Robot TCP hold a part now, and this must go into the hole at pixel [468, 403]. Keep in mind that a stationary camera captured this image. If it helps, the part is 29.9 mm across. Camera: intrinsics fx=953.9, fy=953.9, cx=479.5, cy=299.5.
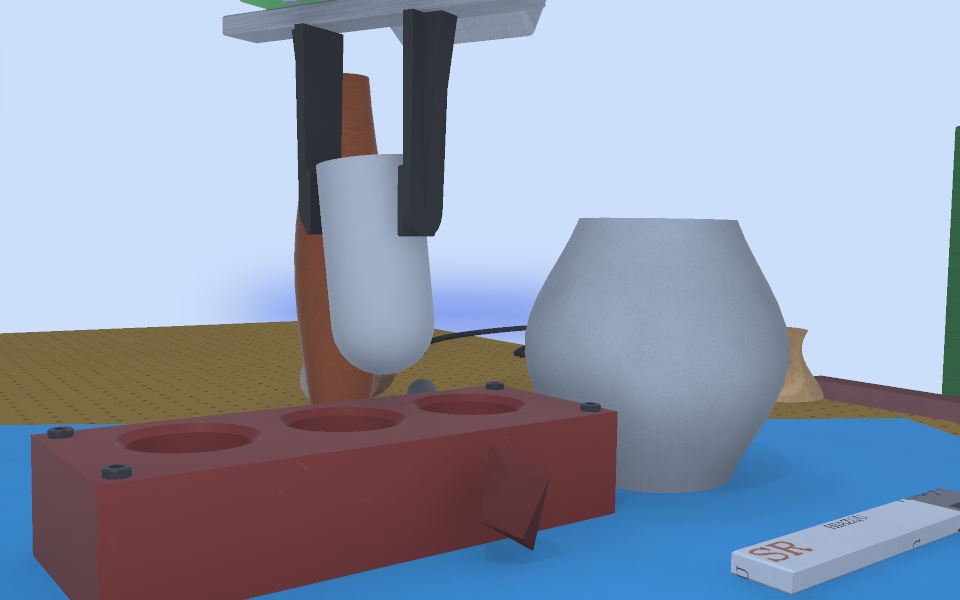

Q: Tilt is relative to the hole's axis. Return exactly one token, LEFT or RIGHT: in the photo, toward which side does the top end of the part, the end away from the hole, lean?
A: LEFT
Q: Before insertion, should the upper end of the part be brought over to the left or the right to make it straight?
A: right
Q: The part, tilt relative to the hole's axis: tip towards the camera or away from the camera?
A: towards
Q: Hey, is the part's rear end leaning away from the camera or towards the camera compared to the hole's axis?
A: away
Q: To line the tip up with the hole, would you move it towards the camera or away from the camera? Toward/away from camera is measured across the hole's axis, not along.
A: away
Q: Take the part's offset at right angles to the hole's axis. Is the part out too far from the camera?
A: No
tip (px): (388, 373)
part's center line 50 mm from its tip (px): (371, 202)
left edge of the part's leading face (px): (377, 374)
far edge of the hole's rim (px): (466, 394)
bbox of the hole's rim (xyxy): [417, 394, 519, 413]
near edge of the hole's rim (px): (470, 413)
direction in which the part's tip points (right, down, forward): [0.09, 1.00, 0.02]
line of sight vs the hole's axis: 80°
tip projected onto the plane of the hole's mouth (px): (387, 404)
